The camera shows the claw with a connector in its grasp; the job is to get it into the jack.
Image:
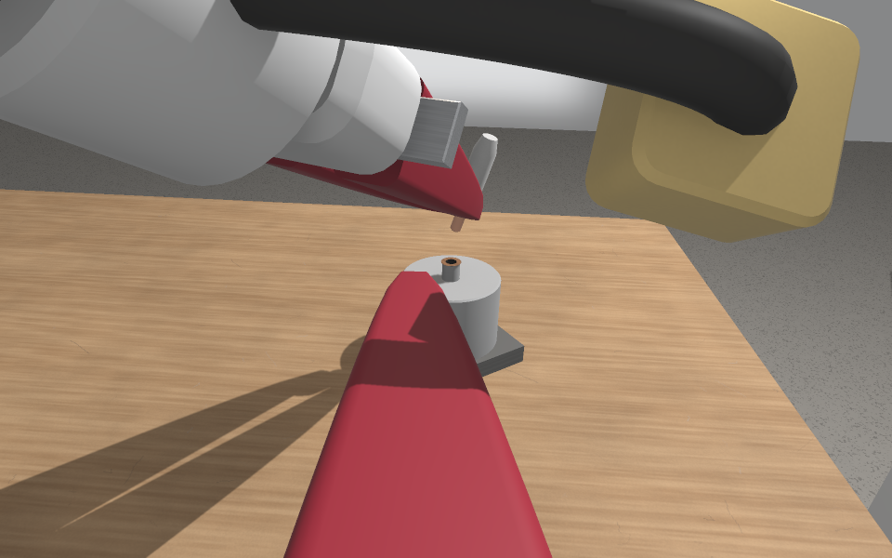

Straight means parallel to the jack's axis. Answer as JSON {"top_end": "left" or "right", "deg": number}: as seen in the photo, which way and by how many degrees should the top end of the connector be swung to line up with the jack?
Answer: {"top_end": "left", "deg": 17}
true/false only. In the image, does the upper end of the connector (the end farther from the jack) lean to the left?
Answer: false
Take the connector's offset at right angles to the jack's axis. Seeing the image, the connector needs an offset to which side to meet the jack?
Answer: The left
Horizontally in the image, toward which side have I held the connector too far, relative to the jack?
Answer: The right.
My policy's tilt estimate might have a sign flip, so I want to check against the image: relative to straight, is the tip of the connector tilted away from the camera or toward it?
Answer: The tip is tilted away from the camera.
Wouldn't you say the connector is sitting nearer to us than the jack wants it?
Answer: Yes
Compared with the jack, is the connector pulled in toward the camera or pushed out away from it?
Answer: Pulled in
